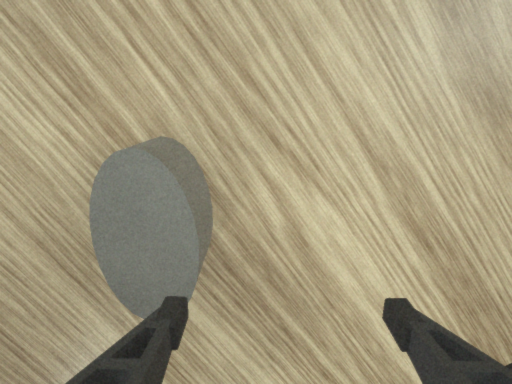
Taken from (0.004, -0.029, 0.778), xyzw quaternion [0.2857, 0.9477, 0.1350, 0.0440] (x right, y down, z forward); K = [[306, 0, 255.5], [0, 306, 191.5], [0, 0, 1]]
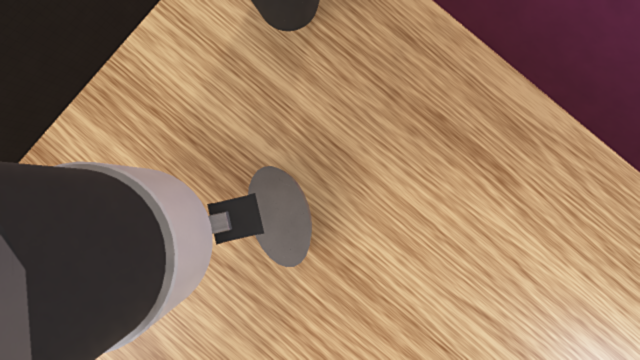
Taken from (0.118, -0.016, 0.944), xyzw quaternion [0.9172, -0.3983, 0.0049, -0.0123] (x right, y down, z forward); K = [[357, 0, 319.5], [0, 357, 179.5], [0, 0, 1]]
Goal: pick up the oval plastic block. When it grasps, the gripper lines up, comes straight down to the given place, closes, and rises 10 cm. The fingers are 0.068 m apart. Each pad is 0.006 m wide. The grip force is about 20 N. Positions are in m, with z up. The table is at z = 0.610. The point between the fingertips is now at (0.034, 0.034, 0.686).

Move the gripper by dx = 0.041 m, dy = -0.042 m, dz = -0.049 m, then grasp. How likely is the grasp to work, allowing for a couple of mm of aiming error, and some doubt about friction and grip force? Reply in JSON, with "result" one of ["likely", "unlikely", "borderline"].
{"result": "likely"}

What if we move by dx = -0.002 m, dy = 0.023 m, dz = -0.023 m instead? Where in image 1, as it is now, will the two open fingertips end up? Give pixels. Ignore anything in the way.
(234, 307) and (389, 309)

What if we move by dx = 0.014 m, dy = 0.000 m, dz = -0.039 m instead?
(182, 269) and (324, 270)

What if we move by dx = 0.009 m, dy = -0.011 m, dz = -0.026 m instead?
(169, 259) and (328, 260)
